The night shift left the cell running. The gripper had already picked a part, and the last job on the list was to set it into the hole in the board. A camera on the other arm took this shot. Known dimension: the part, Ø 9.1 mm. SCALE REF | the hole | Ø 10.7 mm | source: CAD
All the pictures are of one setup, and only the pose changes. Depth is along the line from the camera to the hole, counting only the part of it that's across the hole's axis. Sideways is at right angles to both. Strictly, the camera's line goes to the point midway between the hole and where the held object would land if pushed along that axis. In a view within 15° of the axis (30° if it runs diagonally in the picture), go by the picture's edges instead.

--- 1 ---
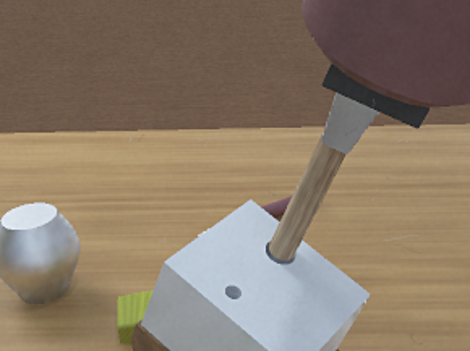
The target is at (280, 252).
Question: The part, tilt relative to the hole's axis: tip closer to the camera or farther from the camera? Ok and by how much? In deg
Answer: 0 degrees
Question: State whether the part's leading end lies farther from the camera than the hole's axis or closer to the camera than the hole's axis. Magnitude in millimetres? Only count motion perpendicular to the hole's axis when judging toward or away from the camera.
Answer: 0.0 mm
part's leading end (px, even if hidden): (280, 251)
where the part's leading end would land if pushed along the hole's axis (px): (280, 252)

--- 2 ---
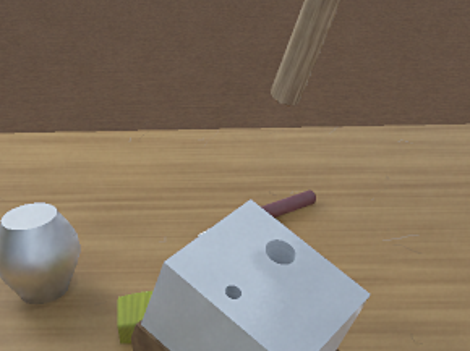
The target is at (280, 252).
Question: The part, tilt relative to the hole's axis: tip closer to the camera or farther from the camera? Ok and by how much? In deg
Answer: 0 degrees
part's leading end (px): (284, 98)
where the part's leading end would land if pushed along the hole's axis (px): (228, 228)

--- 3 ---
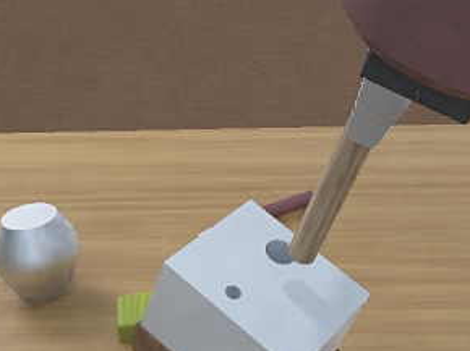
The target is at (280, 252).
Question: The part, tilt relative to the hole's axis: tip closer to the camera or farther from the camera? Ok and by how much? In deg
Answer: 0 degrees
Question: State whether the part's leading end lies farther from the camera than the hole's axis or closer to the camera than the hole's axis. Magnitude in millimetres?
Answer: 10.9 mm closer
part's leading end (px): (300, 255)
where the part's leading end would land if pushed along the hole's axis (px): (286, 282)

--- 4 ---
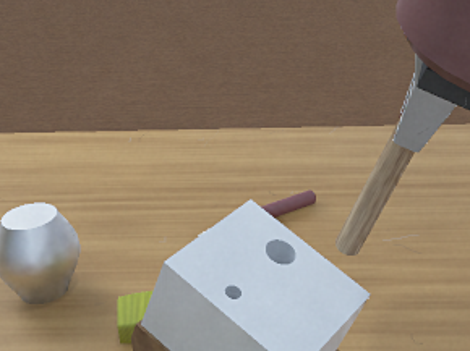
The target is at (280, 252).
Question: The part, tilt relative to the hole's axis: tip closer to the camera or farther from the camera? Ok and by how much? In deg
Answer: 0 degrees
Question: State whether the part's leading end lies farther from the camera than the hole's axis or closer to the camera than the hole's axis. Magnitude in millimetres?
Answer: 16.8 mm farther
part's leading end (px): (346, 247)
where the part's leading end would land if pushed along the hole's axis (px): (346, 248)

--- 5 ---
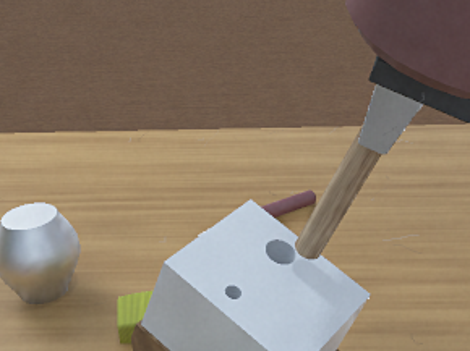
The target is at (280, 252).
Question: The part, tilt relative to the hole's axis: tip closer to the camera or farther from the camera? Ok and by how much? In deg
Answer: 1 degree farther
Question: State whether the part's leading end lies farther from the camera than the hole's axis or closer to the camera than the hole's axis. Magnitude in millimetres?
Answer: 1.4 mm closer
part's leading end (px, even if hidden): (306, 250)
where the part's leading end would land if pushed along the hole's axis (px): (299, 264)

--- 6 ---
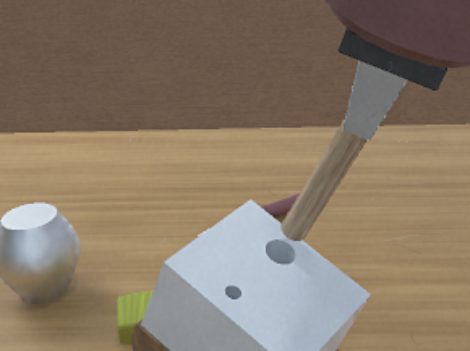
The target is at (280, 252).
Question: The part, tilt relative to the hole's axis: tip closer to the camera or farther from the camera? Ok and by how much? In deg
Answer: 2 degrees farther
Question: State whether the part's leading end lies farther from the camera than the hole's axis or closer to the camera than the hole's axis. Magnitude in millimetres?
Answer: 4.9 mm farther
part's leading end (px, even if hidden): (292, 232)
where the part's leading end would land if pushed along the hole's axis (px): (286, 243)
